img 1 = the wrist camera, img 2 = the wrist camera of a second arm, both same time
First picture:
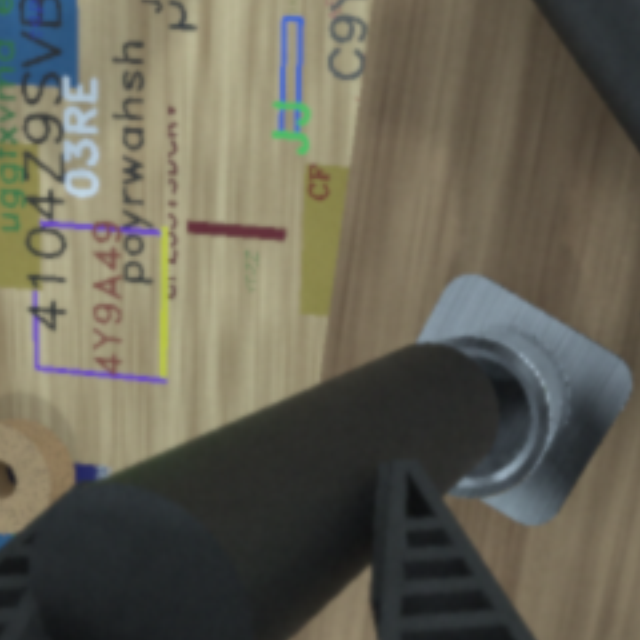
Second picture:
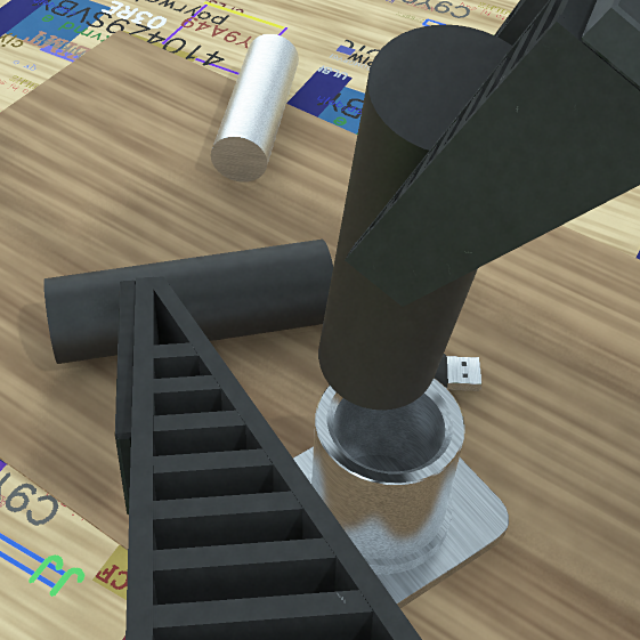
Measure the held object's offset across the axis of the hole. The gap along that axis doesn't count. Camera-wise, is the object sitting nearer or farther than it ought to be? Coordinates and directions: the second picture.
nearer
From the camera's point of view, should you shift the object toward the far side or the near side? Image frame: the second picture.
The far side
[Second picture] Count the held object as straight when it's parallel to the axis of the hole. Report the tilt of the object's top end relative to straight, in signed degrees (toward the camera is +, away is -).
+11°
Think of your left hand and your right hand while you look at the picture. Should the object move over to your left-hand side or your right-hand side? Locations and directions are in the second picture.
It should move over to the right-hand side.
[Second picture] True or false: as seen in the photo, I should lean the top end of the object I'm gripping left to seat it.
True
